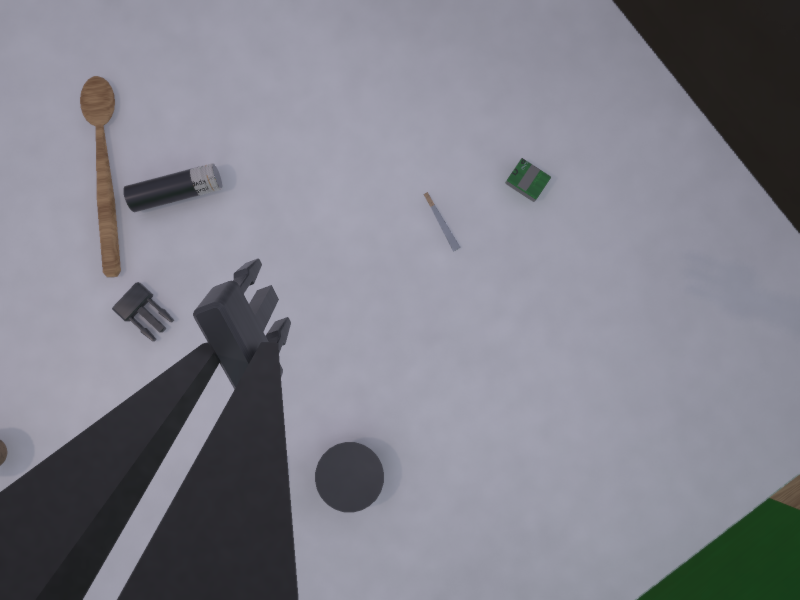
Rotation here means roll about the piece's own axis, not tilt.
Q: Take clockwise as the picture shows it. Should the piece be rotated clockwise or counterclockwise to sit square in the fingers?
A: clockwise

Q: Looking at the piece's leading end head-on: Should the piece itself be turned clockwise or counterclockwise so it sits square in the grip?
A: counterclockwise

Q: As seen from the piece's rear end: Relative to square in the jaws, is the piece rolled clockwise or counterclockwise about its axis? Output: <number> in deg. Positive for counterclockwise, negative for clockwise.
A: 21.1

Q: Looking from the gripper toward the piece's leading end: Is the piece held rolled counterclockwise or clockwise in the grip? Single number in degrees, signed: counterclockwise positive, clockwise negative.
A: 21.1
